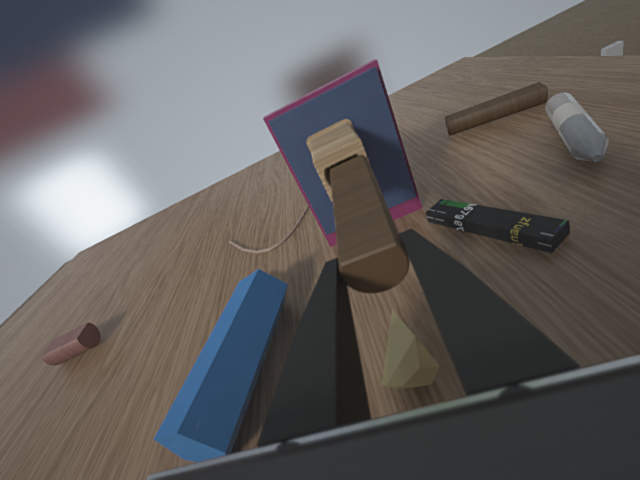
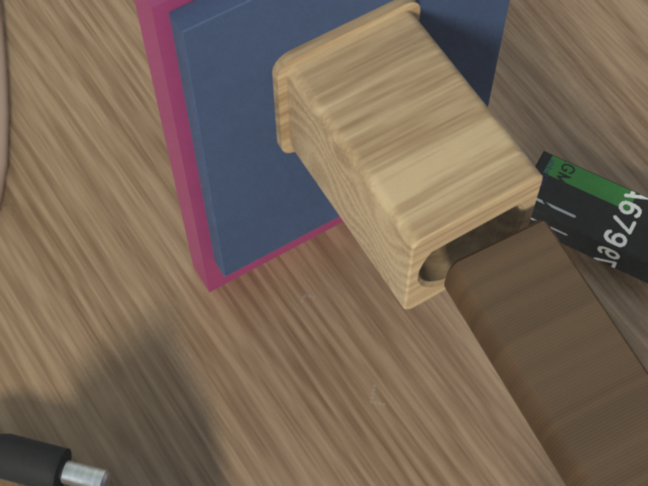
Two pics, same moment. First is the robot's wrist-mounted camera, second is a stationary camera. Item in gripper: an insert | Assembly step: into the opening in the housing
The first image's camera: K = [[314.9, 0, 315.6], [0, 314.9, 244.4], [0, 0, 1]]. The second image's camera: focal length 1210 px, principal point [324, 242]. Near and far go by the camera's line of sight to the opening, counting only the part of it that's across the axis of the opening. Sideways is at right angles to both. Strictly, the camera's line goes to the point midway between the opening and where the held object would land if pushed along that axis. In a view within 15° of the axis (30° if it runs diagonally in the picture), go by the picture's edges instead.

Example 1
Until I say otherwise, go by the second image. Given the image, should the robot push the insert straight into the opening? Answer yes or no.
No. Tilt the insert's rear end 4° right, pivoting on its tip. Move the insert 2.6 mm left. Then guide it straight in.

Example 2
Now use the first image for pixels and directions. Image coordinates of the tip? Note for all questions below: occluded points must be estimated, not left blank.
[350, 171]

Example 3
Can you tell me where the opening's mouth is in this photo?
[345, 172]

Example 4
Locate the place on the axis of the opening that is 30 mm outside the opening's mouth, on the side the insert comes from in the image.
[354, 192]

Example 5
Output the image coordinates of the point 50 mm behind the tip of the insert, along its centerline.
[360, 214]

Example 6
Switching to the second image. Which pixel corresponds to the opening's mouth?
[471, 246]

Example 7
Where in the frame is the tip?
[495, 254]

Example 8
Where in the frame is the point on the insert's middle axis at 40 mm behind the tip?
[611, 435]

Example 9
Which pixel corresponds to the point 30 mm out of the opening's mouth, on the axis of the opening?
[565, 372]

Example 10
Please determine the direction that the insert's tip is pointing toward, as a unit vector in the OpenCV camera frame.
[-0.45, -0.79, 0.41]

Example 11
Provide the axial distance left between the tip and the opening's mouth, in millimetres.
3.9 mm

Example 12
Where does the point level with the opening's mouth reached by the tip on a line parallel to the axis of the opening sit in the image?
[483, 238]

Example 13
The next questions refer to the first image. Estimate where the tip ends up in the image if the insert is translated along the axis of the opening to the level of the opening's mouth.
[349, 169]

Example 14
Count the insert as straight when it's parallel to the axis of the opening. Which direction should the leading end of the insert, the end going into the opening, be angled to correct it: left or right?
left

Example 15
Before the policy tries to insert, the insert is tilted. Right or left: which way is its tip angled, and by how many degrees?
Right, 4 degrees
